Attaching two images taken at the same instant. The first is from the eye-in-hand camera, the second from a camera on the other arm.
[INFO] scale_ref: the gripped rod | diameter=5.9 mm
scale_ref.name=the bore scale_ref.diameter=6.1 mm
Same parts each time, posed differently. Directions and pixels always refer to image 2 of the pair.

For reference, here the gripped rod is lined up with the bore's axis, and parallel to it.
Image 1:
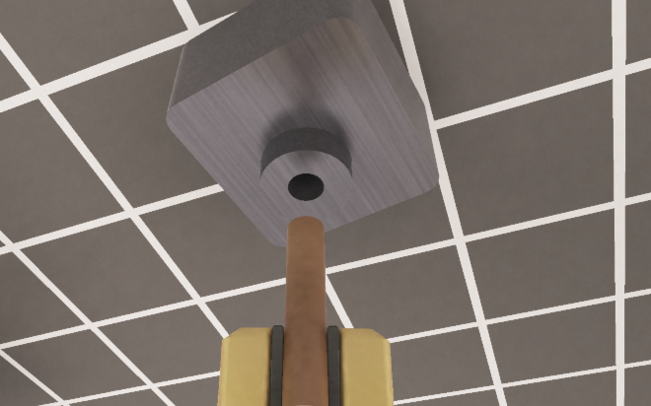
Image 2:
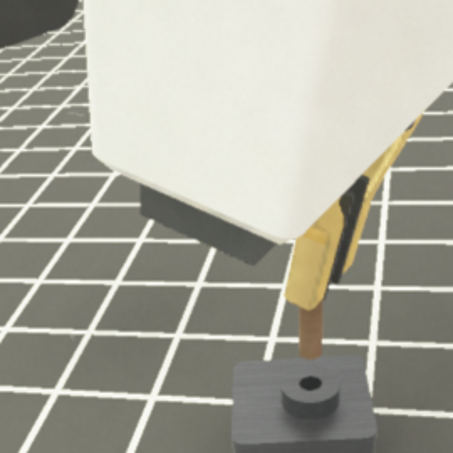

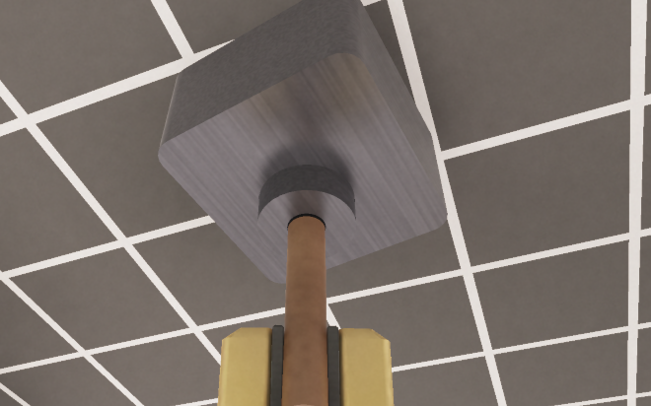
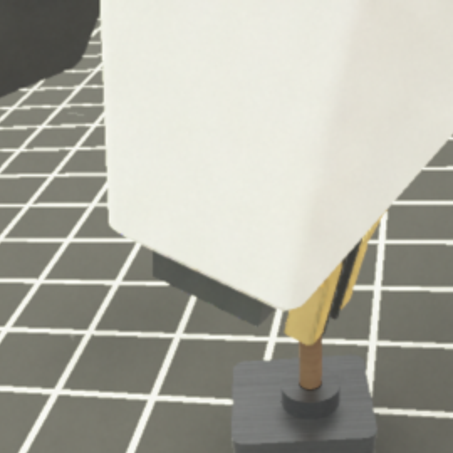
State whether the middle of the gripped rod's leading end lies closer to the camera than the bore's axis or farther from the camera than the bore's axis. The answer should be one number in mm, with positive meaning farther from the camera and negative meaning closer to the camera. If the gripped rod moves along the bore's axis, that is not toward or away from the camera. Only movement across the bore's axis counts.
0.0
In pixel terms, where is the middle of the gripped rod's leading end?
[310, 382]
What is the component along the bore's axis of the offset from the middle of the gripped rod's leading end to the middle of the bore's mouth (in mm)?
0.2

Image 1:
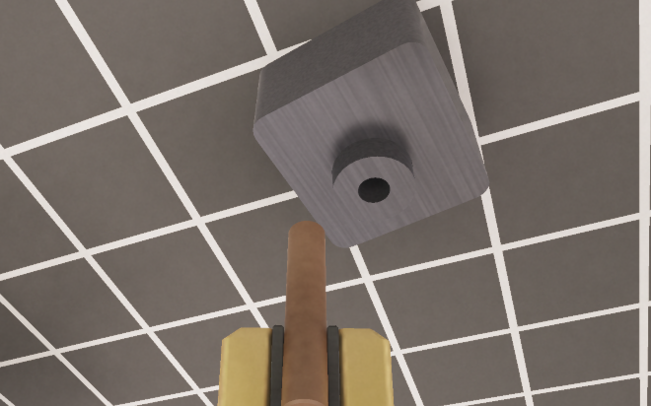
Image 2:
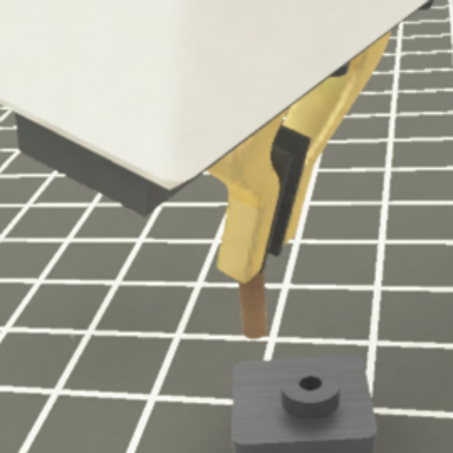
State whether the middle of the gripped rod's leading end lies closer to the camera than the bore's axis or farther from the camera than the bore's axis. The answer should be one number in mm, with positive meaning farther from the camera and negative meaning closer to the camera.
-7.1
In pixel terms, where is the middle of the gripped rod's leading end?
[255, 333]
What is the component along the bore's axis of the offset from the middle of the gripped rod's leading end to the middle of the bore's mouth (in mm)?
21.7

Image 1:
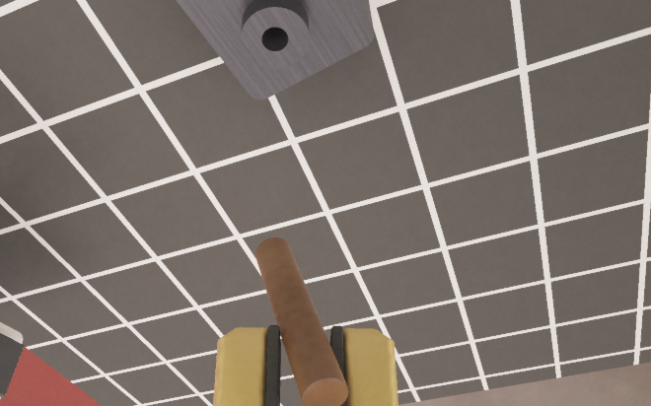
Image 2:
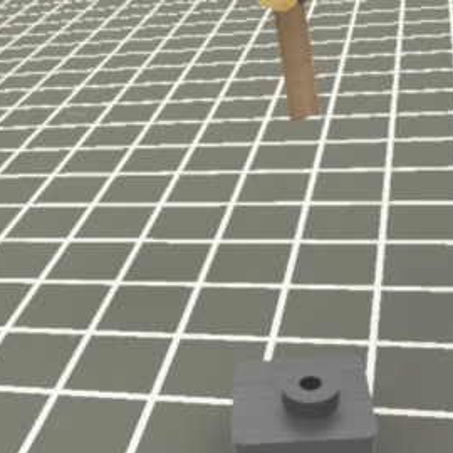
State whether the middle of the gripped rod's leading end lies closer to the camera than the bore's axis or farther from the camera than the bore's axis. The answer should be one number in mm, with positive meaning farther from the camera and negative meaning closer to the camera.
0.6
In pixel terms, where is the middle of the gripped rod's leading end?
[305, 117]
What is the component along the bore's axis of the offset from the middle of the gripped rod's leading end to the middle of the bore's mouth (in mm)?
65.4
